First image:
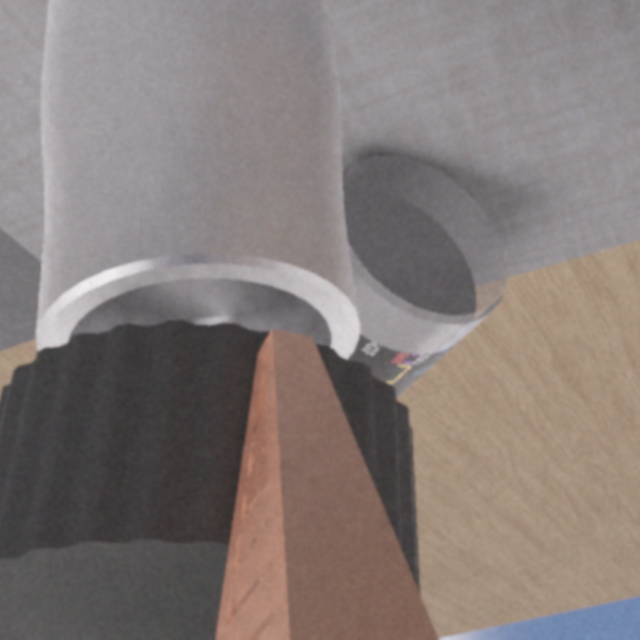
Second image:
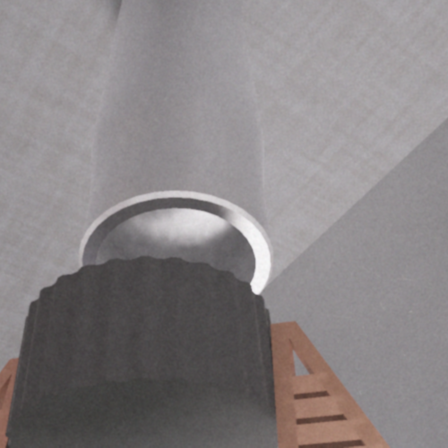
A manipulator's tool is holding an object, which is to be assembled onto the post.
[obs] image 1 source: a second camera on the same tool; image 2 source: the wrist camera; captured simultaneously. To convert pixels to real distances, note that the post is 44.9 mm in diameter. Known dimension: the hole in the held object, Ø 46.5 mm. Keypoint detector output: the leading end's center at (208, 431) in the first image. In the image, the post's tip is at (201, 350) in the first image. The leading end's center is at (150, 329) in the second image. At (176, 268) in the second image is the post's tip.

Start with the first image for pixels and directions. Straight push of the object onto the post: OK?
Not yet. Swing the object's tail end 7° right, pivoting on its leading end. Move the object 6 mm away from the camera. Then slide it straight on.
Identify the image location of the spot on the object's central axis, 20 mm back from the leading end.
(193, 591)
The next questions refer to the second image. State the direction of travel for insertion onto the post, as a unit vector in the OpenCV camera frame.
[-0.02, -0.65, 0.76]
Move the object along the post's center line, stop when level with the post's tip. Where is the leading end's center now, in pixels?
(153, 276)
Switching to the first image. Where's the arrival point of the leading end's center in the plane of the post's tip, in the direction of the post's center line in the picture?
(204, 327)
